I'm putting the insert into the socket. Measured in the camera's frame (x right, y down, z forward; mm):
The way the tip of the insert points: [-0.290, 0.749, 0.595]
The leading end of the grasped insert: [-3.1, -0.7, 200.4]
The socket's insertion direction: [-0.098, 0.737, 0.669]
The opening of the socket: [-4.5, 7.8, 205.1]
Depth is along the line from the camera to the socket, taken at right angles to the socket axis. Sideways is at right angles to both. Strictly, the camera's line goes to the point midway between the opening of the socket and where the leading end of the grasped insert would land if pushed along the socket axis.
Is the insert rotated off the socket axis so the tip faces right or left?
Left

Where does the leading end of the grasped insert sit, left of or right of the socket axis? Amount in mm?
Right, 0.3 mm

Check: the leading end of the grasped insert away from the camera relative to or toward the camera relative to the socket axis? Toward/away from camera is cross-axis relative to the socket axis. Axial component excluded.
Away

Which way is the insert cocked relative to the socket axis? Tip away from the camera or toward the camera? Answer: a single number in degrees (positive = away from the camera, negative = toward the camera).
-4
